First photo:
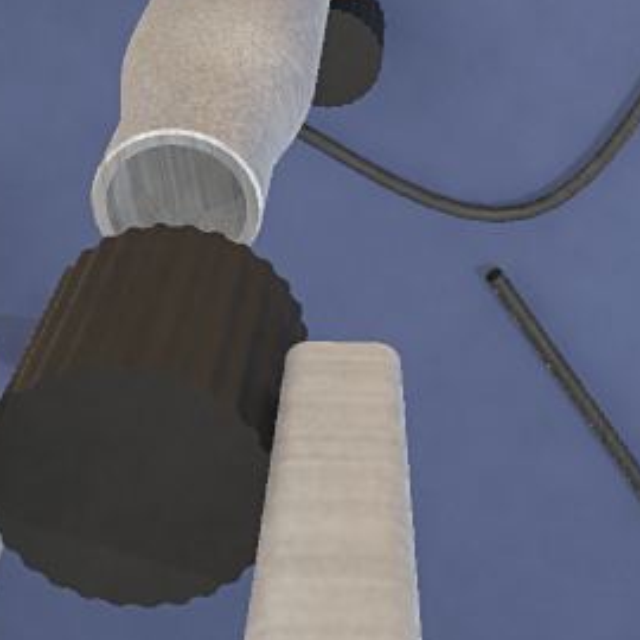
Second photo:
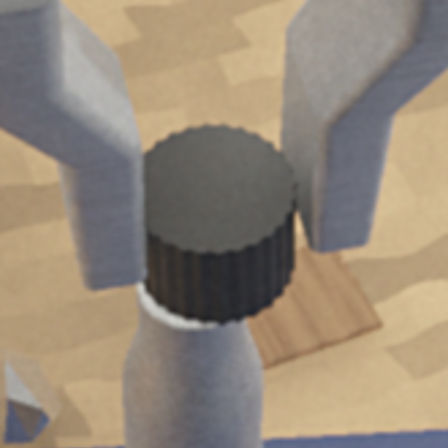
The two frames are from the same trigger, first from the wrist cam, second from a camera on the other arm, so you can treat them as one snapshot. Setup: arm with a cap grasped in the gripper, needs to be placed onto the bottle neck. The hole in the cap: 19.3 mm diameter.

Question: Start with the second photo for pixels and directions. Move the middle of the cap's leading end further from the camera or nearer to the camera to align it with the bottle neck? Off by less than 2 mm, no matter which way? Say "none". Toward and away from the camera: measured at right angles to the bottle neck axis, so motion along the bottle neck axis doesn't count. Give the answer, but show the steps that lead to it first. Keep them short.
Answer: The second photo: leading end at (215, 259), bottle neck at (192, 283)
The first photo: leading end at (178, 335), bottle neck at (176, 206)
Let g be the gap along the axis, d the offset away from the second photo's camera, and s the offset to the right in the second photo
s ≈ 3.6 mm
In the second photo it looks 3.7 mm out along the axis: 0.6 g + 0.8 d - 0.01 s = 3.7
In the first photo it looks 11.1 mm out along the axis: 0.59 g - 0.8 d - 0.08 s = 11.1
Solving: g = 12.7 mm, d = -4.9 mm
=> Further

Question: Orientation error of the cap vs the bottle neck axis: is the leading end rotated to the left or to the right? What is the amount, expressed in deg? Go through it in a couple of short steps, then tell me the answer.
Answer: Leading end at (215, 259)
10 mm back along its center line: (213, 219)
If it were straight, that would be at (215, 219)
The difference has a component of 2.0 px to the left
At about 6.59 px/mm, that's 2.0 / 6.59 = 0.3 mm
Its back end leans asin(0.3 / 10) = 2° that way, so its leading end points to the right
=> Right, 2°

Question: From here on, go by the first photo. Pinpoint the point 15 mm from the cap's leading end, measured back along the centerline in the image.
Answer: (137, 460)

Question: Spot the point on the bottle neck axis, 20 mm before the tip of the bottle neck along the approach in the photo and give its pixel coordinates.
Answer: (131, 341)

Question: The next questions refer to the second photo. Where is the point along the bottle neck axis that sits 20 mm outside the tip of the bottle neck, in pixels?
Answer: (192, 205)

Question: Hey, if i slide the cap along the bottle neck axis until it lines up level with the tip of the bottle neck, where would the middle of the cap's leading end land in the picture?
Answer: (214, 308)

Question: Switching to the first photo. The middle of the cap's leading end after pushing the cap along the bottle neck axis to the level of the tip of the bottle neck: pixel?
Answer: (201, 251)

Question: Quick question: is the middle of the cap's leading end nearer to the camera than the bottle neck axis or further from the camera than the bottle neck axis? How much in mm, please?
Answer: Further, 4.6 mm

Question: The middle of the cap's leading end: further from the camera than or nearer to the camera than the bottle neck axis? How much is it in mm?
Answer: Further, 4.6 mm
